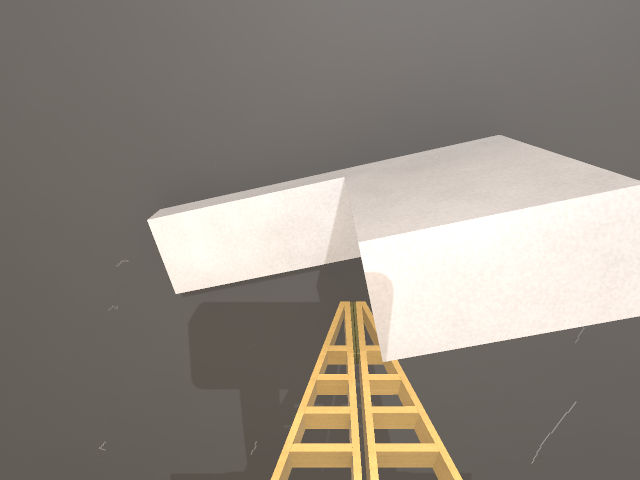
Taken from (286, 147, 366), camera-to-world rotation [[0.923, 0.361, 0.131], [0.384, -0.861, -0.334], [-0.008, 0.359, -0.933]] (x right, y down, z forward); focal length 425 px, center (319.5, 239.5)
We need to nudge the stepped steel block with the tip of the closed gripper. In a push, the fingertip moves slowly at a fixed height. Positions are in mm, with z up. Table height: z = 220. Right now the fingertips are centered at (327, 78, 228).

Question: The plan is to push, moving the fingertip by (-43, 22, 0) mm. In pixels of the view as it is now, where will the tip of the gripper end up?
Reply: (262, 212)

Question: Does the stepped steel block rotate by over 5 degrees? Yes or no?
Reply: Yes
